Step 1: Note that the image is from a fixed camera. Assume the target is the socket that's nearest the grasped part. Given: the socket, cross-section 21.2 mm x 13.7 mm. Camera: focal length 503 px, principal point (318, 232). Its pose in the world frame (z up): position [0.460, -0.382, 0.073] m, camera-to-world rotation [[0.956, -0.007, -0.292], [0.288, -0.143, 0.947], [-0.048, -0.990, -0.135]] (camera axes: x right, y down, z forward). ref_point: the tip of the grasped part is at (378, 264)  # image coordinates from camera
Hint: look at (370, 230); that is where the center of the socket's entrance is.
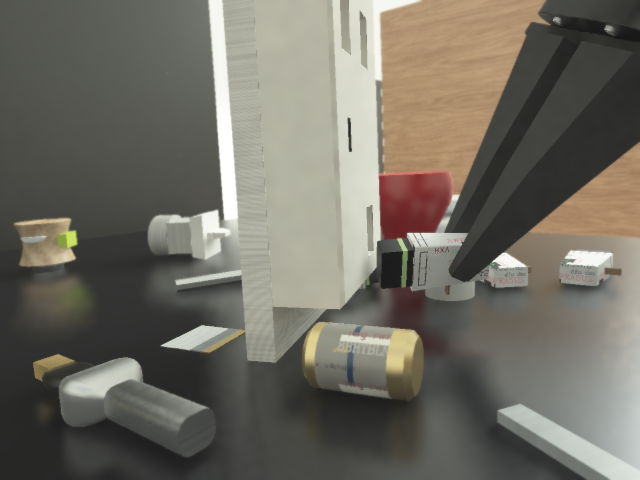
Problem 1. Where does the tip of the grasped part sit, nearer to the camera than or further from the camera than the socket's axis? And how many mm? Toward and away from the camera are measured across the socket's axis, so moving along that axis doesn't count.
Can't tell exactly from this view: somewhere between 5 mm nearer and 5 mm further. A closer look or another angle would help.

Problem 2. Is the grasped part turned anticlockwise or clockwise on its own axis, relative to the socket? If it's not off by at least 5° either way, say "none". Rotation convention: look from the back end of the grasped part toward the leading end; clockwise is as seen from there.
anticlockwise

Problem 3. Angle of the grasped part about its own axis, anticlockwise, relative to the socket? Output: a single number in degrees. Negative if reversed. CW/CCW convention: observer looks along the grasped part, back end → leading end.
20

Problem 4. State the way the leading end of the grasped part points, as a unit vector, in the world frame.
[-0.93, -0.36, -0.02]

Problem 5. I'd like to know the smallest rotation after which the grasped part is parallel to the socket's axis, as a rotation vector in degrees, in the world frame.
[0, 1, -21]

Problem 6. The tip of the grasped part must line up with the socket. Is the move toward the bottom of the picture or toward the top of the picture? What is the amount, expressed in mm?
15 mm up

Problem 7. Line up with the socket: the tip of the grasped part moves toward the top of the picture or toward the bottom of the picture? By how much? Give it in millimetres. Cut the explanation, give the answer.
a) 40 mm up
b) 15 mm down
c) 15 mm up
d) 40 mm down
c

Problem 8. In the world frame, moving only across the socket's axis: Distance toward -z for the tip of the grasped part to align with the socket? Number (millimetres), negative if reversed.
-15

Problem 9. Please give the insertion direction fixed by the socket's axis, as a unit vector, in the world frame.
[-1.00, 0.00, 0.00]

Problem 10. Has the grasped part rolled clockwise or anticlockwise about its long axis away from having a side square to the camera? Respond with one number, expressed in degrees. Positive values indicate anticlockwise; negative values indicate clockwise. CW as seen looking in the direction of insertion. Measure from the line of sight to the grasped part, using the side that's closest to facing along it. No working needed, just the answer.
32

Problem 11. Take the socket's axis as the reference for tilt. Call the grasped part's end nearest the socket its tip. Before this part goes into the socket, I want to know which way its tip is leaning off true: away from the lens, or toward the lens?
Toward the lens

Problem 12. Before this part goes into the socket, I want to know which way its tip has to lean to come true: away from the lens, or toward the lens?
Away from the lens

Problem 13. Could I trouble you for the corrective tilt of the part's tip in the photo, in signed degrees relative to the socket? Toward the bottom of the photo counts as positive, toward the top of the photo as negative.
-5°

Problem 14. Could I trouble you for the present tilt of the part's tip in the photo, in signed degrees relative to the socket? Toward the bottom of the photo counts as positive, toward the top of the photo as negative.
+5°

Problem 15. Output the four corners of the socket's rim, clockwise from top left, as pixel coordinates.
(366, 208), (372, 205), (373, 250), (368, 256)

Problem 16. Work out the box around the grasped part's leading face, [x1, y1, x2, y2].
[376, 241, 381, 287]

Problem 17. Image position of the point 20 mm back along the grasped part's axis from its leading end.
(423, 261)

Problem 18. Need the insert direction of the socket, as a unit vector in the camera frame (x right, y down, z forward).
[-0.96, 0.01, 0.29]

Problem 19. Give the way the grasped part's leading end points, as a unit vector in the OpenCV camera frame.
[-0.99, 0.08, -0.07]

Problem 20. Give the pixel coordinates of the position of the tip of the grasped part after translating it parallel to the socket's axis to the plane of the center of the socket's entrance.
(370, 264)
